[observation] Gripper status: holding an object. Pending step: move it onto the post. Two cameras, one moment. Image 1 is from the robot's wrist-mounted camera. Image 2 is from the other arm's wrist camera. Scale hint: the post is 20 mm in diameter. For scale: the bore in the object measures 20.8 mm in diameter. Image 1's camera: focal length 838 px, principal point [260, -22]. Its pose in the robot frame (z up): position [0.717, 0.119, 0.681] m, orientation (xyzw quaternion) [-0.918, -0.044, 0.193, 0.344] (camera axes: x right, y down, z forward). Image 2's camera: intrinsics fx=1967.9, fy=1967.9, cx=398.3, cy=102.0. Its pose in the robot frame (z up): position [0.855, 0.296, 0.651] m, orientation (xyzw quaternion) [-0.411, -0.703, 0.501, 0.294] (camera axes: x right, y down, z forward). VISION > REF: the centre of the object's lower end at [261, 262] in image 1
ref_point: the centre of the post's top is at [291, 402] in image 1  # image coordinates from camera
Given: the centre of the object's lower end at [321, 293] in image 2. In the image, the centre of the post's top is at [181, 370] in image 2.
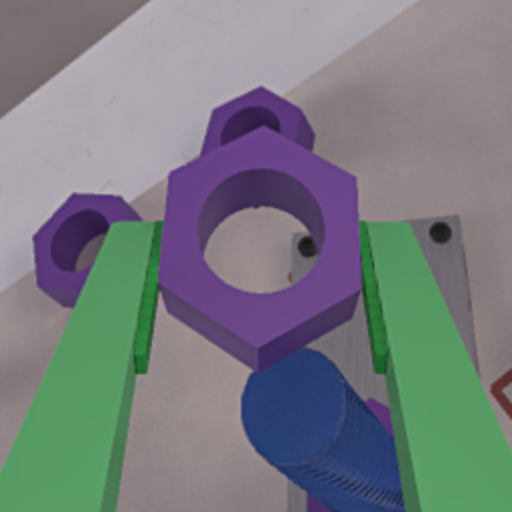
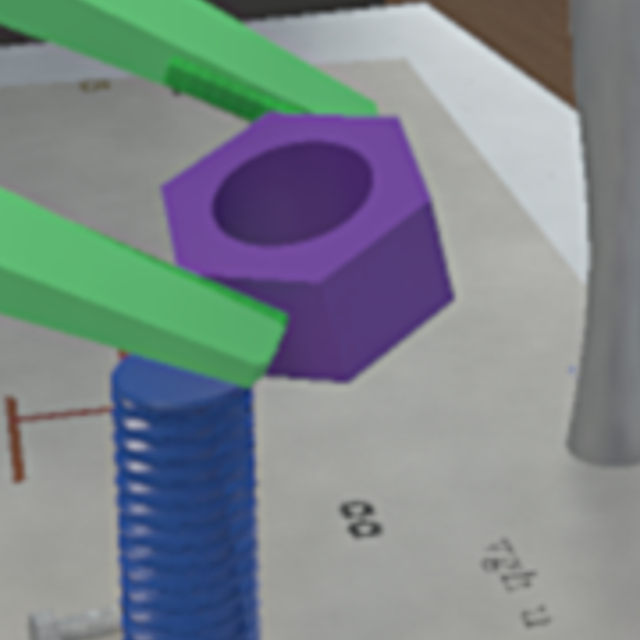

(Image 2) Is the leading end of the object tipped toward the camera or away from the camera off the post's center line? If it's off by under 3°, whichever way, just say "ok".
Away
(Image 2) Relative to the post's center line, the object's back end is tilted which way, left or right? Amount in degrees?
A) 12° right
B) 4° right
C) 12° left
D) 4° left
C
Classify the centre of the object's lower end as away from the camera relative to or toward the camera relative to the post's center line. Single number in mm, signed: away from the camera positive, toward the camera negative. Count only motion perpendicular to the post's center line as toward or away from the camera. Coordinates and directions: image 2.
-6.2
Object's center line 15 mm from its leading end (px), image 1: [261, 232]
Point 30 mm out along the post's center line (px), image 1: [231, 342]
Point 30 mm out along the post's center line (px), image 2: [173, 161]
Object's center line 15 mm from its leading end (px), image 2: [295, 204]
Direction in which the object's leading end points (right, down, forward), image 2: [0.19, 0.80, 0.57]
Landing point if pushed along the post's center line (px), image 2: [322, 386]
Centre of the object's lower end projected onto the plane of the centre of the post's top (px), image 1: [284, 291]
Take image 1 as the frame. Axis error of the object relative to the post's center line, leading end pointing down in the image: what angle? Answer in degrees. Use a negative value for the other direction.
-6
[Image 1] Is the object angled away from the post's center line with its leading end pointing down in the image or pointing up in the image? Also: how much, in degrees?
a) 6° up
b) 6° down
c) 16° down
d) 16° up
a
